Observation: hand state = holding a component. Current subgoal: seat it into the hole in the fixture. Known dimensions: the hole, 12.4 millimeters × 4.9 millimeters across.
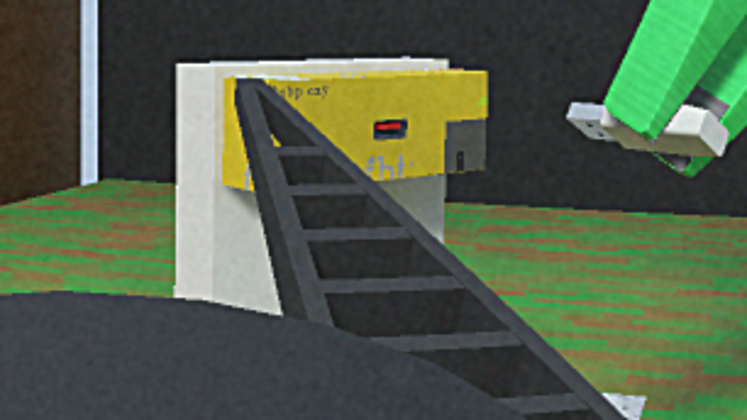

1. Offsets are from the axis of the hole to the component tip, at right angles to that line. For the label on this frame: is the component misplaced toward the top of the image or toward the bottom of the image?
Top
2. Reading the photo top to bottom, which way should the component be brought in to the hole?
Toward the bottom
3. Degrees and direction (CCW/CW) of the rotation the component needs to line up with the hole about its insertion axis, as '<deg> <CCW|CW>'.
30 CCW
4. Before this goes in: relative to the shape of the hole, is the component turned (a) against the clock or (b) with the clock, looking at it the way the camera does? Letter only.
b
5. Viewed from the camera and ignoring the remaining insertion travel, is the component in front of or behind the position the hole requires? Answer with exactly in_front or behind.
behind
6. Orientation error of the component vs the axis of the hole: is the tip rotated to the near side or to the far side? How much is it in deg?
far side, 1°
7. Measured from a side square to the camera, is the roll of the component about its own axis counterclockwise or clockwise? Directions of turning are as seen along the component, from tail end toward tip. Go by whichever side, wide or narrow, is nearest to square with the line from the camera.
clockwise
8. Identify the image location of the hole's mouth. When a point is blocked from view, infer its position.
[390, 129]
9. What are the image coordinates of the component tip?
[580, 120]
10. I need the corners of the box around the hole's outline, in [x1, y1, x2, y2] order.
[374, 120, 406, 139]
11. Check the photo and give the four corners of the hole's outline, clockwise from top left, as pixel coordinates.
[375, 122], [406, 120], [405, 136], [374, 139]
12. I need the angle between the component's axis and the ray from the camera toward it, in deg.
52°
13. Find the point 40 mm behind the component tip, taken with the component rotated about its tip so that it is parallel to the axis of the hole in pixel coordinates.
[709, 132]
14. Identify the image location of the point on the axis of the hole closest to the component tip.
[547, 148]
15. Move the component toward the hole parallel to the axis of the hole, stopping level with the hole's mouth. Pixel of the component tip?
[424, 105]
